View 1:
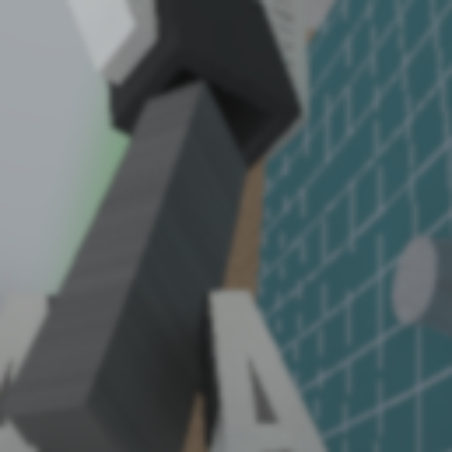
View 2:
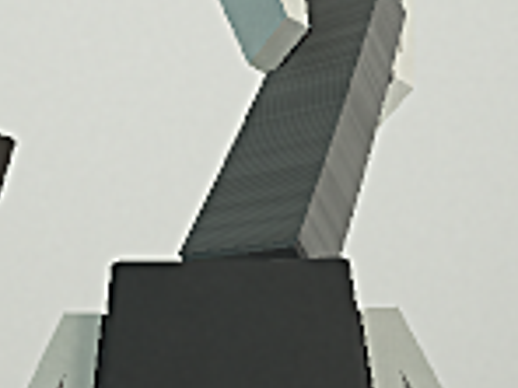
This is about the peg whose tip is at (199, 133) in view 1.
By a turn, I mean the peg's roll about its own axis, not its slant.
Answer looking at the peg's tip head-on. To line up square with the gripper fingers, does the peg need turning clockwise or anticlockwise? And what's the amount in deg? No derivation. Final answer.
Anticlockwise, 27°
